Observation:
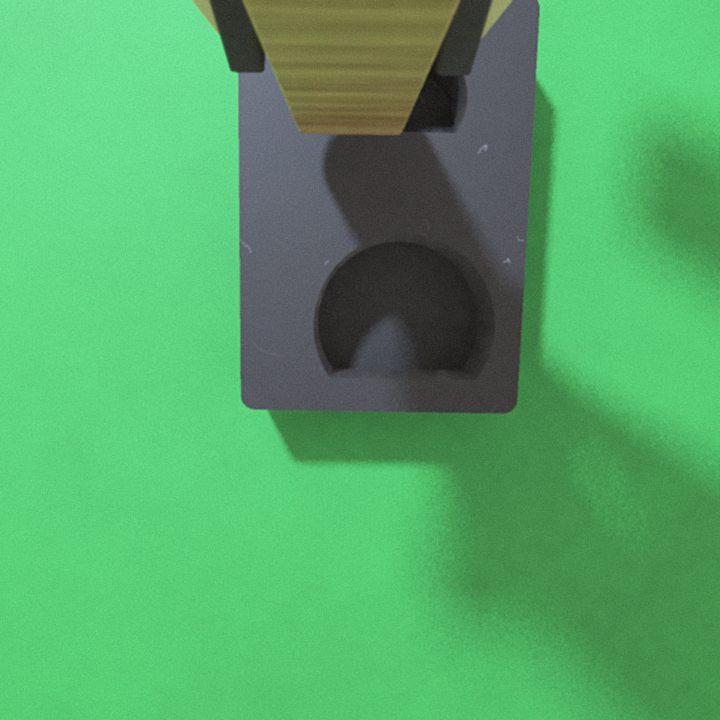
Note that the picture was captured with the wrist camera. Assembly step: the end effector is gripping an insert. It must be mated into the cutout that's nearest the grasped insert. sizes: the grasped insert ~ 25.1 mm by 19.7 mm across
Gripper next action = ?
Swing the insert's upper end 4.8 degrees further from the camera, pivoting on its bottom. Shift the insert 13 mm to the right and 6 mm further from the camera. Then push it straight in.
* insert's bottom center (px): (350,97)
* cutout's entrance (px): (411,97)
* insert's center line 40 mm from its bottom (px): (350,8)
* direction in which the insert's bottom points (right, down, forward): [-0.02, -0.21, 0.98]
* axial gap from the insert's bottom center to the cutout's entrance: 11 mm
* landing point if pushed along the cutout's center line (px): (350,116)
